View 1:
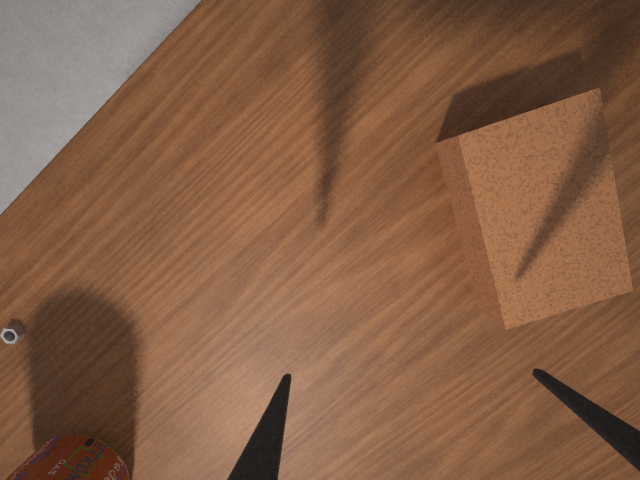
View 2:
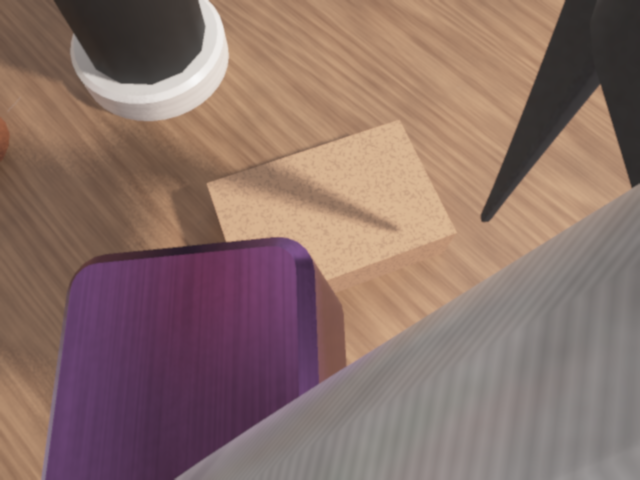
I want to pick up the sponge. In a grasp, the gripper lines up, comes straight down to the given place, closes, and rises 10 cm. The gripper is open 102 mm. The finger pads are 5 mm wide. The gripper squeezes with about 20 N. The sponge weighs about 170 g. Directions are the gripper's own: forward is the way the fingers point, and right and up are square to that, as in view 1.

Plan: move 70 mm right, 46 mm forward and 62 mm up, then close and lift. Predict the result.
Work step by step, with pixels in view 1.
Open fingertips: (425, 216) and (616, 212)
Their height above the table: 19 mm
Way in: clear.
The fingers overlap it by 10 mm from their tips.
Width at the pads: 72 mm
Once gripped, the pads press on it about 15° from head-on.
Weight: about 170 g
Center of mass: (530, 213), 1 mm horizontally from the middle of where it's gripped
The pads can hold that.
Answer: It's held firmly, and lifts cleanly.
